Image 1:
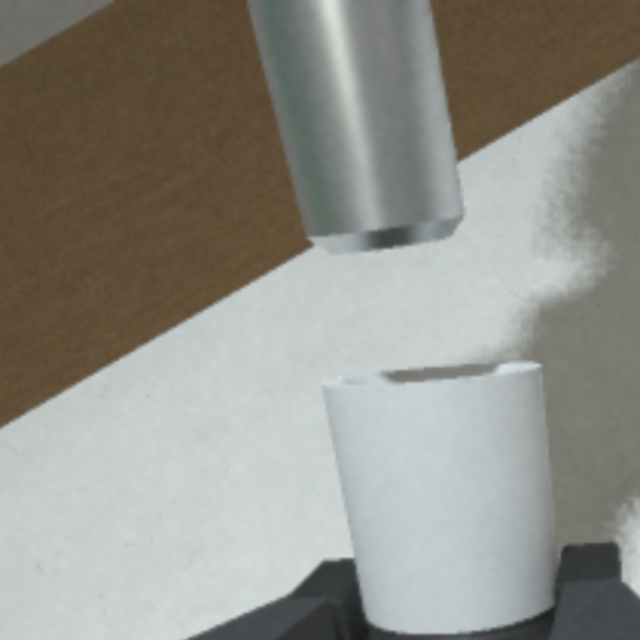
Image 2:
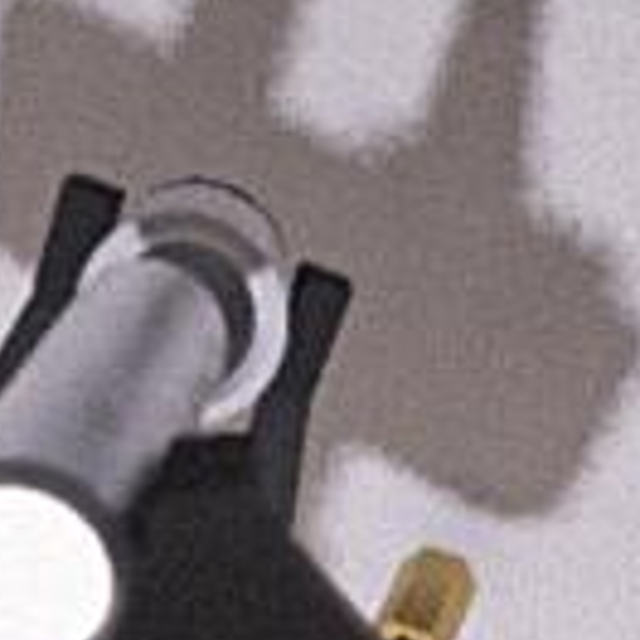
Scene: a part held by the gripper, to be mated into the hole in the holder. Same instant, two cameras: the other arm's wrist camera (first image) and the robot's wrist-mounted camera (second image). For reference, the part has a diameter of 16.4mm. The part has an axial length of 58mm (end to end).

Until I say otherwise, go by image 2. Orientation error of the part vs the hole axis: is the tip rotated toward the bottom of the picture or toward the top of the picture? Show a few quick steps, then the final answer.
Tip at (150, 333)
50 mm back along its center line: (41, 531)
If it were straight, that would be at (89, 474)
The difference has a component of 59.1 px toward the bottom of the picture
At about 13.02 px/mm, that's 59.1 / 13.02 = 4.5 mm
Its tail end leans asin(4.5 / 50) = 5° that way, so its tip points toward the top of the picture
=> up
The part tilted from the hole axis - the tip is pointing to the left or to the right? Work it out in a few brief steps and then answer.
Tip at (150, 333)
50 mm back along its center line: (41, 531)
If it were straight, that would be at (89, 474)
The difference has a component of 51.9 px to the left
At about 13.48 px/mm, that's 51.9 / 13.48 = 3.9 mm
Its tail end leans asin(3.9 / 50) = 4° that way, so its tip points to the right
=> right
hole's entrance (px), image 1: (432, 373)
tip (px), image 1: (390, 244)
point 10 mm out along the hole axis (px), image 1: (418, 272)
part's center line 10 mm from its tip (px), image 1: (366, 130)
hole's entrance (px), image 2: (181, 321)
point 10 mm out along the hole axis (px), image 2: (174, 340)
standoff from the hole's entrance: 12.7 mm
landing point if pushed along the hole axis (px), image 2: (160, 310)
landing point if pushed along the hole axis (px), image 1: (409, 375)
